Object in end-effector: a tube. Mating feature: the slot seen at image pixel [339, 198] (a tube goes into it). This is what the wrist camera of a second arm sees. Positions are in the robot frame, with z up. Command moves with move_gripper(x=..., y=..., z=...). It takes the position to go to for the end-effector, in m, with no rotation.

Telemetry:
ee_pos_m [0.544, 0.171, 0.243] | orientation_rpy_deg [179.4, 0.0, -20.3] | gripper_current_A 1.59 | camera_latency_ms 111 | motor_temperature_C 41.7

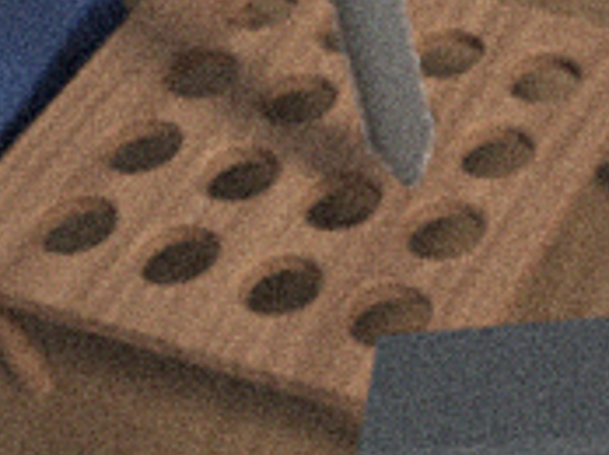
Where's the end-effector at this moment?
[0.544, 0.171, 0.243]
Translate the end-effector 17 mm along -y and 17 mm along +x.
move_gripper(x=0.561, y=0.154, z=0.243)
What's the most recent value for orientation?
[179.4, 0.0, -20.3]
